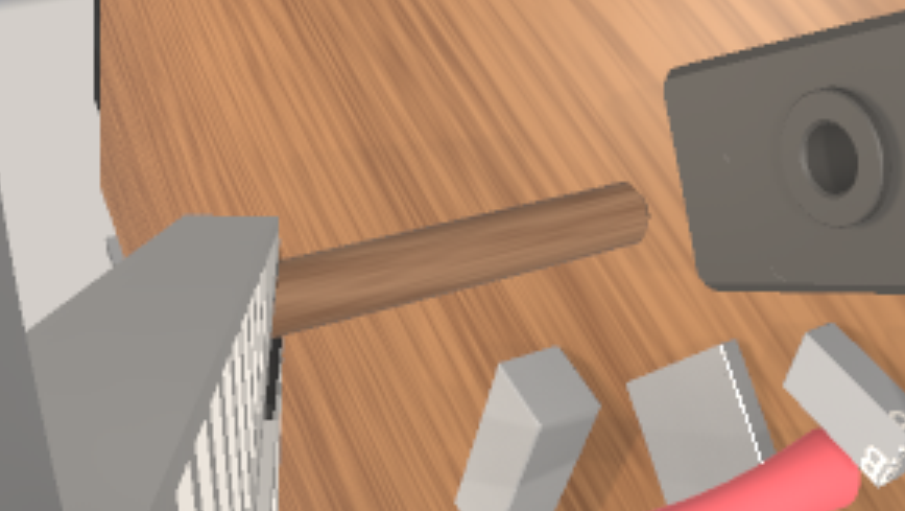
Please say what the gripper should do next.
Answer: It's lined up and straight, so guide it straight in.
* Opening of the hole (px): [828, 159]
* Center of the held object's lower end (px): [636, 210]
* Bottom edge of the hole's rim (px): [837, 194]
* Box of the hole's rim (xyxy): [803, 123, 855, 194]
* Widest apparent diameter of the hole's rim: 72 px
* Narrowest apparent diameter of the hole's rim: 51 px
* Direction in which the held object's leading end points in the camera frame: [0.91, -0.20, 0.37]
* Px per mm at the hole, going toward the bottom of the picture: 6.7
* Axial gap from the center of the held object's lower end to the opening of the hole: 37.5 mm
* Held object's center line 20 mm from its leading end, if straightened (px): [508, 242]
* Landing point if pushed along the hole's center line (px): [825, 163]
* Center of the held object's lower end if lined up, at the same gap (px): [638, 206]
